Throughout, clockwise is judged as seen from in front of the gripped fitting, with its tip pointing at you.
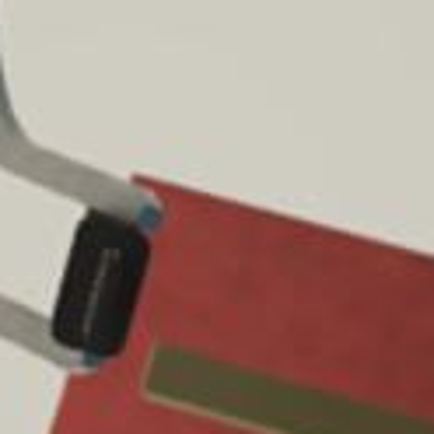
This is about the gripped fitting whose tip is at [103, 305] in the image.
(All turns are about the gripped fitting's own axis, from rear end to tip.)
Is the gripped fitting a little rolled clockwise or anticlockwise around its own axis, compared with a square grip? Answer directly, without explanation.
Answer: anticlockwise

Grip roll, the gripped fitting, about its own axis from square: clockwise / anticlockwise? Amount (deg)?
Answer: 6.4 degrees anticlockwise
